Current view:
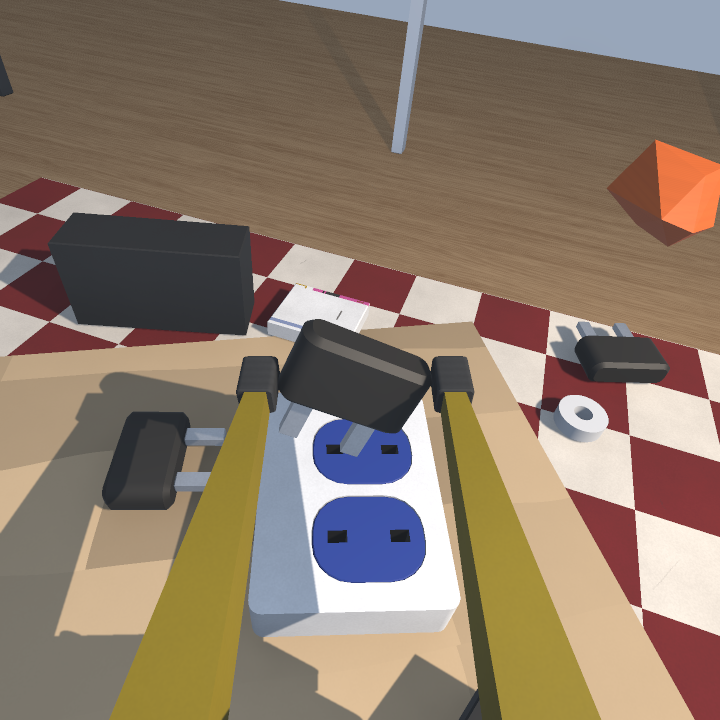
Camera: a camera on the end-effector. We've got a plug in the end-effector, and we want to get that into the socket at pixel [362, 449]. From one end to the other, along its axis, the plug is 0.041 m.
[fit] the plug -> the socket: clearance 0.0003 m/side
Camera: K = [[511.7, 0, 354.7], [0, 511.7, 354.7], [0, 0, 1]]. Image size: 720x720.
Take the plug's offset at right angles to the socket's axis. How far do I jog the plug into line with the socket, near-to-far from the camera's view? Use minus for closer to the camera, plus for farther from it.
+19 mm
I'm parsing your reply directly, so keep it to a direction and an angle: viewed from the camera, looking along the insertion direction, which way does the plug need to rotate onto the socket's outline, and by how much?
counterclockwise 3°
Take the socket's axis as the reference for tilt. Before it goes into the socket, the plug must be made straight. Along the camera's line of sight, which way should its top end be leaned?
Toward the camera
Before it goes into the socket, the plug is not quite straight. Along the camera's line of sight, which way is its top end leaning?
Away from the camera
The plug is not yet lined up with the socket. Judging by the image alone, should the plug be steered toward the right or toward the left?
Toward the right
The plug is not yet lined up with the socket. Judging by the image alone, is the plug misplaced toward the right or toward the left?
Toward the left
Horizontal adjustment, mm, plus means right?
16 mm
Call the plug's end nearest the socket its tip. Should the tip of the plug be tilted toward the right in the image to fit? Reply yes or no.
yes
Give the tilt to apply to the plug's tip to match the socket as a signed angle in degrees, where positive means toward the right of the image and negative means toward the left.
+20°
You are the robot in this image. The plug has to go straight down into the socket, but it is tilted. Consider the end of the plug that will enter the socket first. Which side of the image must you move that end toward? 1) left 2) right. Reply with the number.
2
